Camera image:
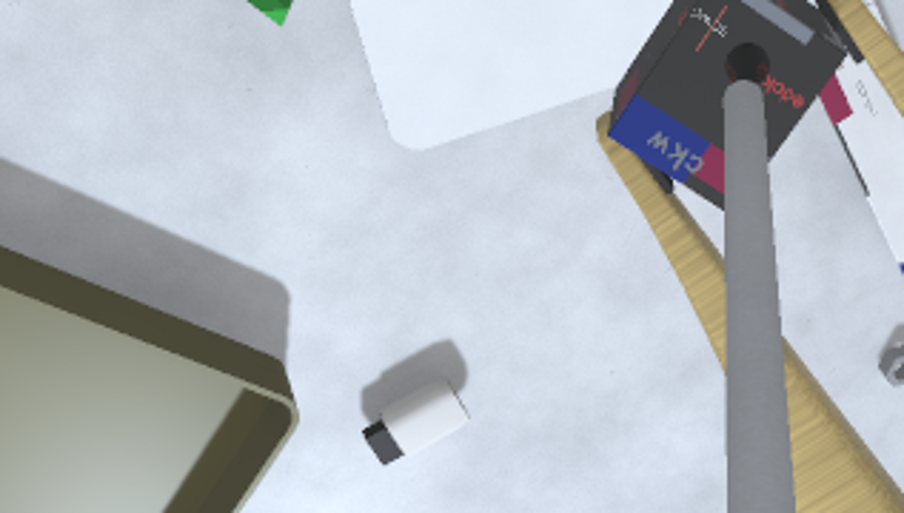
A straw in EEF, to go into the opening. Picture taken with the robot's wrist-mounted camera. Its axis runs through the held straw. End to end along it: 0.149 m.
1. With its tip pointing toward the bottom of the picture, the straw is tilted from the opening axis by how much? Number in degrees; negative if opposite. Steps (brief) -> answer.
Tip at (743, 99)
50 mm back along its center line: (749, 234)
If it were straight, that would be at (759, 197)
The difference has a component of 38.4 px toward the bottom of the picture
At about 7.53 px/mm, that's 38.4 / 7.53 = 5.1 mm
Its tail end leans asin(5.1 / 50) = 6° that way, so its tip points toward the top of the picture
Answer: -6

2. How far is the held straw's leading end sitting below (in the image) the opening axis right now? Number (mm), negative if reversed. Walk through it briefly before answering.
Tip at (743, 99), opening at (747, 65)
Gap along the axis ≈ 10.4 mm
Pushed straight in, it lands at (740, 83)
Its miss has a component of 18.4 px toward the bottom of the picture
Scale that way ≈ 6.04 px/mm
Offset = 18.4 / 6.04 = 3.0 mm
Answer: 3.0

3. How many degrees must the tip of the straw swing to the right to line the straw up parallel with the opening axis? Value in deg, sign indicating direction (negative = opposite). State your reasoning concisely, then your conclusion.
Tip at (743, 99)
50 mm back along its center line: (749, 234)
If it were straight, that would be at (759, 197)
The difference has a component of 8.8 px to the left
At about 7.94 px/mm, that's 8.8 / 7.94 = 1.1 mm
Its tail end leans asin(1.1 / 50) = 1° that way, so its tip points to the right
Answer: -1
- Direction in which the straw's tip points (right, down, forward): [0.06, -0.50, 0.86]
